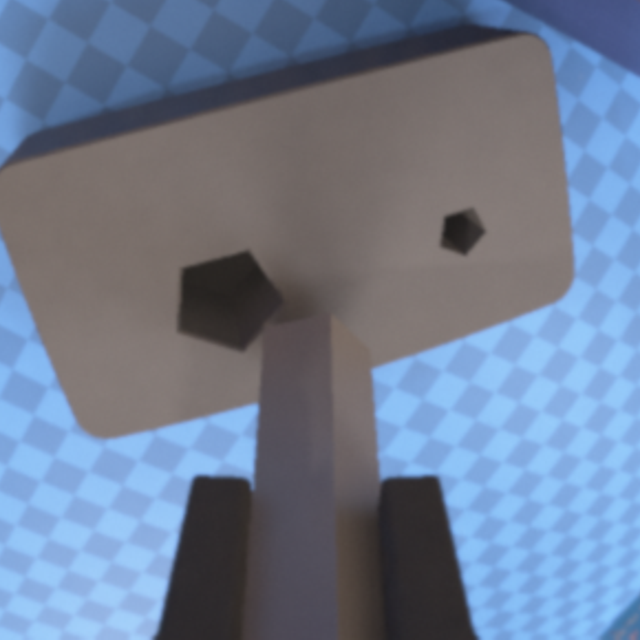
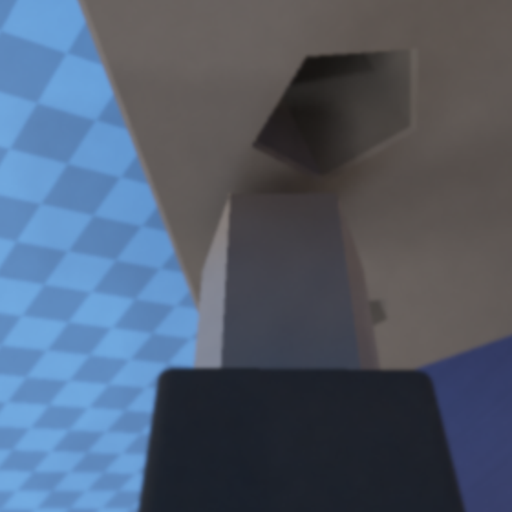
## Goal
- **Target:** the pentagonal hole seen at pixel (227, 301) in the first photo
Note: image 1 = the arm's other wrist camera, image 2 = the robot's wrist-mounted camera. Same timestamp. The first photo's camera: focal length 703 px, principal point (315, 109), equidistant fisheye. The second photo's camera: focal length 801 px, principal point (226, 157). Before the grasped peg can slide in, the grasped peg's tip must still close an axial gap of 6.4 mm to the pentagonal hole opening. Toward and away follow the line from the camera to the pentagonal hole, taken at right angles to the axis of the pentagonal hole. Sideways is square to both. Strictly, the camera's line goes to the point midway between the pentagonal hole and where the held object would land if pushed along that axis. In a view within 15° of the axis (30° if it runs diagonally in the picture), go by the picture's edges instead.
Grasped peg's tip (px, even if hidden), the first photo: (312, 348)
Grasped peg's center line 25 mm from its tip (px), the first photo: (312, 451)
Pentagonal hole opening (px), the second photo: (343, 115)
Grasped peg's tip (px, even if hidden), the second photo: (282, 246)
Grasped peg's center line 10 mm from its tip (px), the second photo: (284, 299)
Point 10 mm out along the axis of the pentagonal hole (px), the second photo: (374, 171)
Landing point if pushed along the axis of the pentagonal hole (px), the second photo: (267, 210)
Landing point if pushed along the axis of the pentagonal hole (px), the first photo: (306, 333)
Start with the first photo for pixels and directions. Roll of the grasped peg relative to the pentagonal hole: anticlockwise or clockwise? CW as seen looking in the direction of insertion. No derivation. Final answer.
Anticlockwise
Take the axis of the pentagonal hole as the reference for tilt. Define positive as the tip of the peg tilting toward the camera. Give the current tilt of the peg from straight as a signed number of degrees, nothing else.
14.4
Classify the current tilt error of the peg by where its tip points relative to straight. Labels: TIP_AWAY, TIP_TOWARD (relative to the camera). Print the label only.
TIP_TOWARD
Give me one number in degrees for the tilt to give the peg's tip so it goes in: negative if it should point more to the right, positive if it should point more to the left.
+16.2°
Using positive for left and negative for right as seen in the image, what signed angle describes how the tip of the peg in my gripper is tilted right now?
-16.2°
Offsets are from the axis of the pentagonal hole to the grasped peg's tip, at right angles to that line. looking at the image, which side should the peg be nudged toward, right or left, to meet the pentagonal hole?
left
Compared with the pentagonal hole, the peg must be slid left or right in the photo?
Left
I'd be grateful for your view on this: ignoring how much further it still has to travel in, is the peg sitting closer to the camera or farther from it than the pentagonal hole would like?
farther
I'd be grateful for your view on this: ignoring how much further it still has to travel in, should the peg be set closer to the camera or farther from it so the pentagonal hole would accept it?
closer
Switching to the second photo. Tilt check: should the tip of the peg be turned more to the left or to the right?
left
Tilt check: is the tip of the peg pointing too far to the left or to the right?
right
